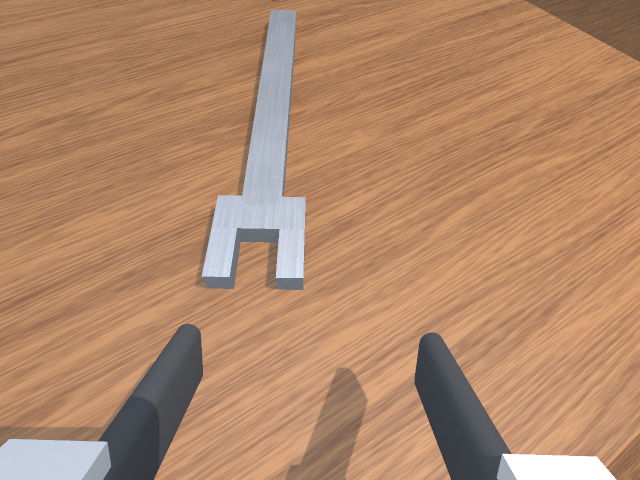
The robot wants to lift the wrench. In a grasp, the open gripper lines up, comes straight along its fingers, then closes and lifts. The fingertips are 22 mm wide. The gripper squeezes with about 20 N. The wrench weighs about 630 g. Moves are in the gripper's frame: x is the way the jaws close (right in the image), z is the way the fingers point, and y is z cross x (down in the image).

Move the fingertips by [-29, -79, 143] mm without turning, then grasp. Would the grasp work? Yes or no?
Yes
